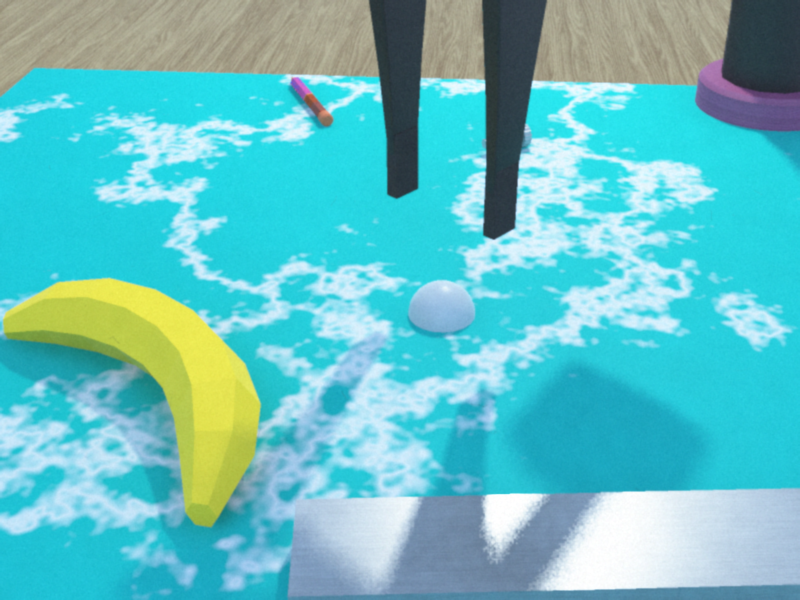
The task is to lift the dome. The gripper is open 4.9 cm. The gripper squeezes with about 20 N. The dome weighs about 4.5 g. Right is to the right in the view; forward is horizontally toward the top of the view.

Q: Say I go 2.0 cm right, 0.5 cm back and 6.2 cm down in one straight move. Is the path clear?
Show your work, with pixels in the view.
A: Path of the gripper's tip: (449, 211) to (490, 335)
Height above the table: 5.2 cm to -1.0 cm
After 4.6 cm, a finger hits the dome at (428, 285).
Answer: No.
